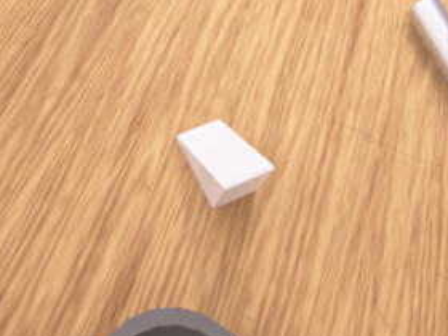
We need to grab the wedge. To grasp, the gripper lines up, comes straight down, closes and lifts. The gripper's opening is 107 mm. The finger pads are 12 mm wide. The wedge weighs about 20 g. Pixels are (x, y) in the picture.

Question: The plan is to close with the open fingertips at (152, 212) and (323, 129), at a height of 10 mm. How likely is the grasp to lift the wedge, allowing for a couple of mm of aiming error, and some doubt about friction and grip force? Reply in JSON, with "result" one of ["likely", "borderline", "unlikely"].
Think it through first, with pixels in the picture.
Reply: Way in: clear.
The fingers overlap it by 22 mm from their tips.
Width at the pads: 27 mm
Once gripped, the pads press on it head-on.
Weight: about 20 g
Center of mass: (224, 165), 5 mm horizontally from the middle of where it's gripped
The pads can hold that.
Answer: {"result": "likely"}
